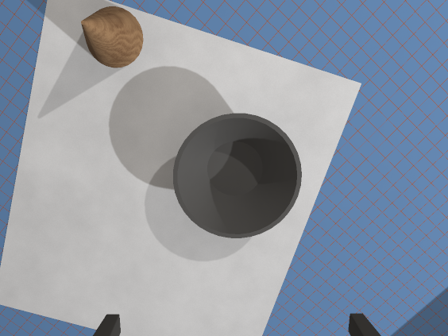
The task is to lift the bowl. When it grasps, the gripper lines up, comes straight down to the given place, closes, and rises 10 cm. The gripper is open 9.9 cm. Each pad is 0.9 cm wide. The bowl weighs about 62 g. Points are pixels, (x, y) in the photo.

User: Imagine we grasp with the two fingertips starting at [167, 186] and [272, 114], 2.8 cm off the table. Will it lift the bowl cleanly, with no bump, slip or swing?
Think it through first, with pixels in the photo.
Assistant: Way in: clear.
The fingers overlap it by 0.9 cm from their tips.
Width at the pads: 8.8 cm
Once gripped, the pads press on it about 20° from head-on.
Weight: about 62 g
Center of mass: [235, 172], 2.4 cm horizontally from the middle of where it's gripped
The pads can hold that.
Answer: Yes.
